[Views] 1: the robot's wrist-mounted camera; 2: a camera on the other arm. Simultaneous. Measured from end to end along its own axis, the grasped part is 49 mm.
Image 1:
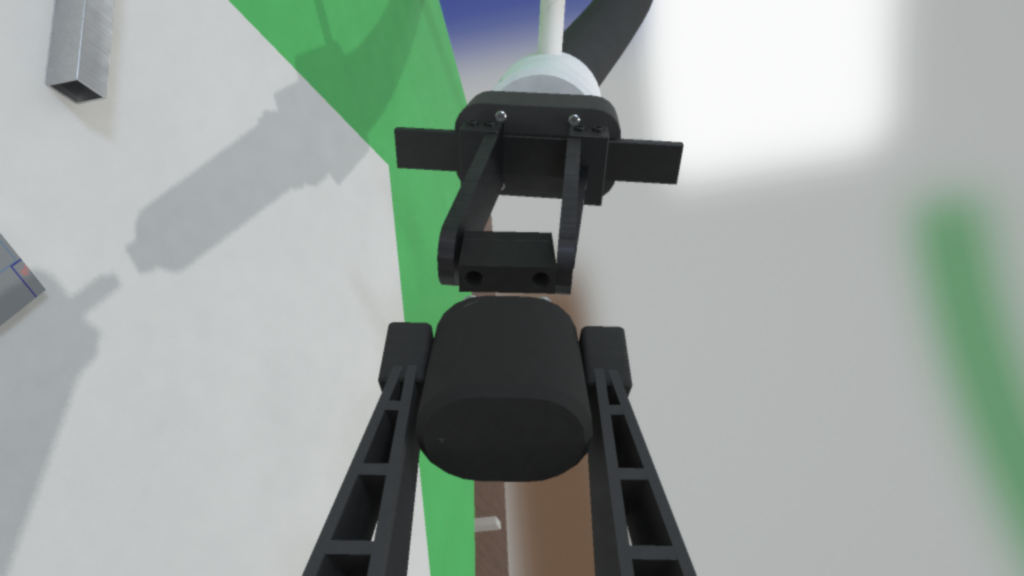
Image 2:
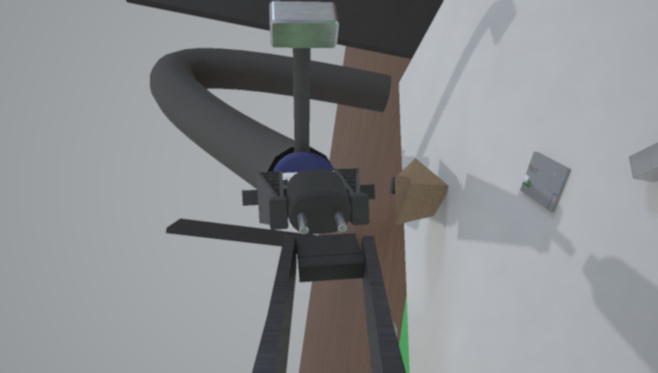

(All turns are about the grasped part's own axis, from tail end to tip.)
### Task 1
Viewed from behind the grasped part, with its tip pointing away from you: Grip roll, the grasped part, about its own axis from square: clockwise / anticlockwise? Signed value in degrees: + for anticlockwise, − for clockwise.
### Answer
0
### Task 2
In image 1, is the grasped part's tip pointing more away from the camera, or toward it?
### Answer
away
